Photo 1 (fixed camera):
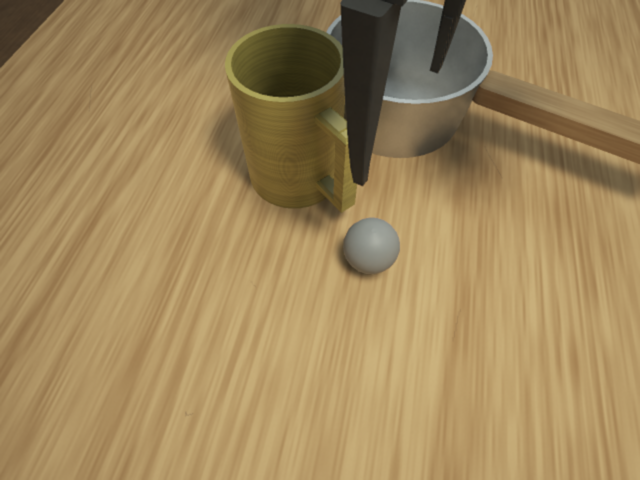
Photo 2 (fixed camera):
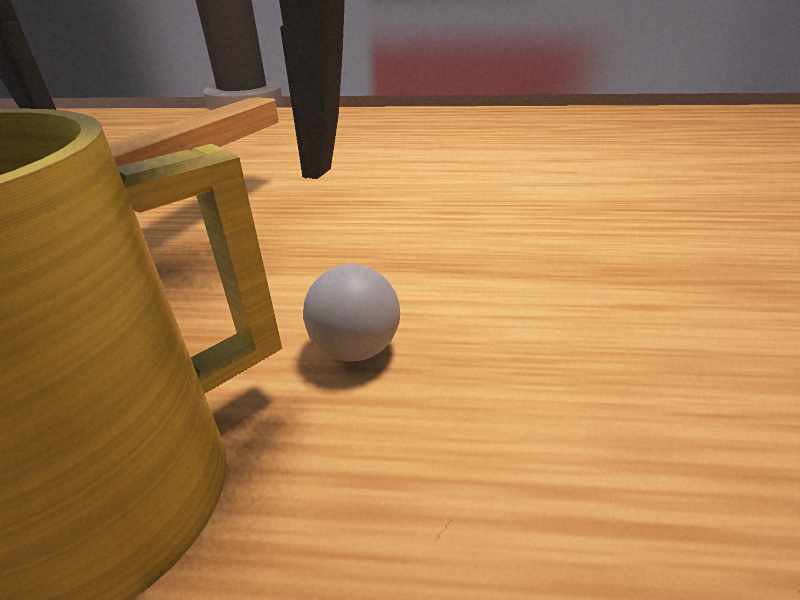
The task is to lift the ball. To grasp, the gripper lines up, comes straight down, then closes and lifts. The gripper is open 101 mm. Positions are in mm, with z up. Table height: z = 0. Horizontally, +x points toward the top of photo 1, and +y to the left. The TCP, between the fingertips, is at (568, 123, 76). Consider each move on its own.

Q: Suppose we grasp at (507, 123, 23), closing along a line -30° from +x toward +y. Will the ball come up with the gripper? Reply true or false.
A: false

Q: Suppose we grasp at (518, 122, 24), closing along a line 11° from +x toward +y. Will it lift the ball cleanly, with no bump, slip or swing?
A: No.

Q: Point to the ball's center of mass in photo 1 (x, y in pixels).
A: (371, 245)

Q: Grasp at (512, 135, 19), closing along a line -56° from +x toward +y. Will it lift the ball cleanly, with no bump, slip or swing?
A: Yes.

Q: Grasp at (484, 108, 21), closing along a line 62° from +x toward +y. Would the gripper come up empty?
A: Yes

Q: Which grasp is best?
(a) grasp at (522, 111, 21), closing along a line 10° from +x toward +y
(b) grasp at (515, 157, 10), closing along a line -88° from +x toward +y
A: (b)

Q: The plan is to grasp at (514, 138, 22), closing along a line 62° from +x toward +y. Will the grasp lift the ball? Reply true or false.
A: true

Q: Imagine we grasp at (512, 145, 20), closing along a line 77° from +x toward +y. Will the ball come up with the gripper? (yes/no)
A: yes

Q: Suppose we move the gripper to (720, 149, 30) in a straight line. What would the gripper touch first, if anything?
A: The mug

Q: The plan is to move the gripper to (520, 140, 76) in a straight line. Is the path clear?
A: Yes
